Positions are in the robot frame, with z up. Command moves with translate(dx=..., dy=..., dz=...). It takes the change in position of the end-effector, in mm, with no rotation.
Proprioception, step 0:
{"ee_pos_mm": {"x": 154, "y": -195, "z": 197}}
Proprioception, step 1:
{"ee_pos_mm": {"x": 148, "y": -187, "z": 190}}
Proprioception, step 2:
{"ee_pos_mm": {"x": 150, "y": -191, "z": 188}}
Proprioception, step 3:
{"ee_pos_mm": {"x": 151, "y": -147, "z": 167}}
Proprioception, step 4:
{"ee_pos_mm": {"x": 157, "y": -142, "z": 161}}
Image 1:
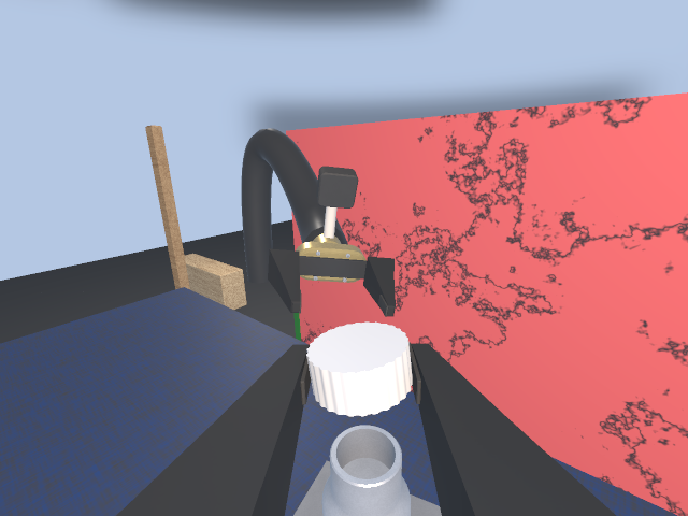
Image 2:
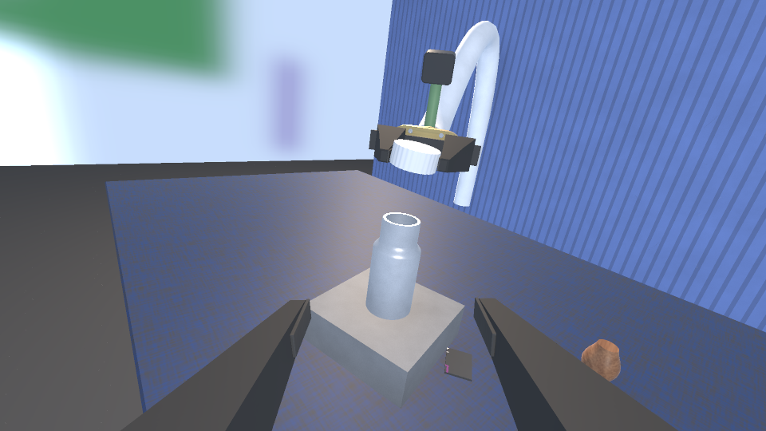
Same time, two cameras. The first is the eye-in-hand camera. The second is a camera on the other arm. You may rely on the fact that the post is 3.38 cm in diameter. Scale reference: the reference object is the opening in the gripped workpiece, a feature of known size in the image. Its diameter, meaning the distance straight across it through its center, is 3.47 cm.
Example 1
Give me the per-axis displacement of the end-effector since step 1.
{"x": 9, "y": 45, "z": -29}
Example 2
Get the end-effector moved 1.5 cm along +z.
translate(dx=0, dy=0, dz=15)
